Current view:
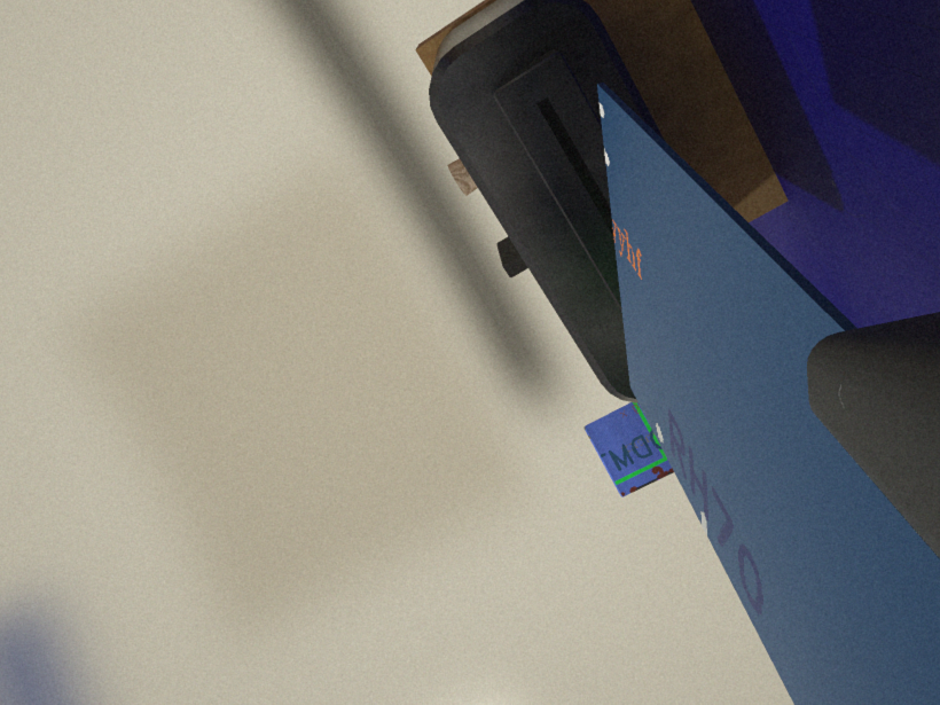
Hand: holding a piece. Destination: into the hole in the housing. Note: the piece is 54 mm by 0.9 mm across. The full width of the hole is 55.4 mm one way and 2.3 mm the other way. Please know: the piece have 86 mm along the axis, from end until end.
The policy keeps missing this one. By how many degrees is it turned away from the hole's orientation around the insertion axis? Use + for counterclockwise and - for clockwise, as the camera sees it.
-20°
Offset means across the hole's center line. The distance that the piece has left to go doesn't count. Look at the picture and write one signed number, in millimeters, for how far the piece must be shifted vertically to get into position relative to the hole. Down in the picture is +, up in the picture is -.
+5 mm
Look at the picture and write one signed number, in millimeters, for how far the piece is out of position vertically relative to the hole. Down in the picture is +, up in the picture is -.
-5 mm
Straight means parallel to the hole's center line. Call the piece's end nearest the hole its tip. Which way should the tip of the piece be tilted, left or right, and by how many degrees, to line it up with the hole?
Right, 7 degrees
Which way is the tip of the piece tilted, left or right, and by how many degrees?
Left, 7 degrees
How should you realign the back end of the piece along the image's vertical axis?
Tilt it up
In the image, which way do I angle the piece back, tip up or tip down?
Tip down
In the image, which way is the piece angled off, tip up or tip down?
Tip up
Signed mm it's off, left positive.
6 mm
